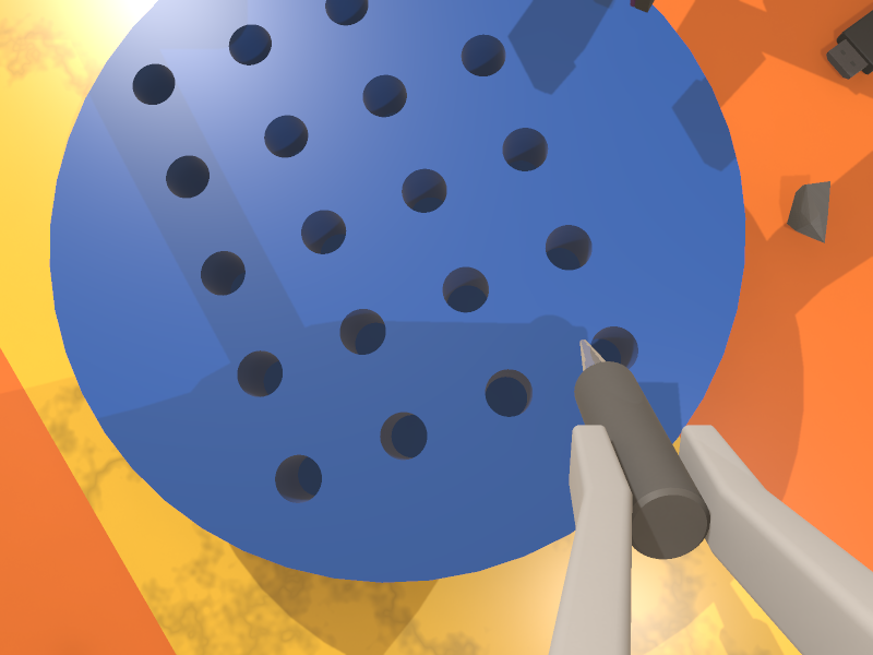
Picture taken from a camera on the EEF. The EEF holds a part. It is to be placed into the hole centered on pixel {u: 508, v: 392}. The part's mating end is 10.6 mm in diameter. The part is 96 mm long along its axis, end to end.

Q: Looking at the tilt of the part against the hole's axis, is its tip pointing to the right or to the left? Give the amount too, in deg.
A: left, 3°
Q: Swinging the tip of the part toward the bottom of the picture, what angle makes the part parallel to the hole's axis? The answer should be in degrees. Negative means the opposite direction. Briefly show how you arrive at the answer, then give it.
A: Tip at (583, 342)
50 mm back along its center line: (618, 417)
If it were straight, that would be at (608, 318)
The difference has a component of 97.1 px toward the bottom of the picture
At about 4.0 px/mm, that's 97.1 / 4.0 = 24.3 mm
Its back end leans asin(24.3 / 50) = 29° that way, so its tip points toward the top of the picture
Final answer: 29
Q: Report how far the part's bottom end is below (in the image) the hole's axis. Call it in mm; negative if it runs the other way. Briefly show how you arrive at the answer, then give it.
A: Tip at (583, 342), hole at (508, 392)
Gap along the axis ≈ 14.7 mm
Pushed straight in, it lands at (577, 347)
Its miss has a component of 44.8 px toward the top of the picture
Scale that way ≈ 3.05 px/mm
Offset = 44.8 / 3.05 = 14.7 mm
Final answer: -14.7
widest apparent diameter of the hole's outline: 48 px
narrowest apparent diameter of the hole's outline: 47 px
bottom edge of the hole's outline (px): (509, 416)
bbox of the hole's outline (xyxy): [485, 369, 532, 416]
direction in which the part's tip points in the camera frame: [0.00, -0.35, 0.94]
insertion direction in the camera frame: [0.06, 0.14, 0.99]
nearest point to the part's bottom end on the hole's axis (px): (510, 390)
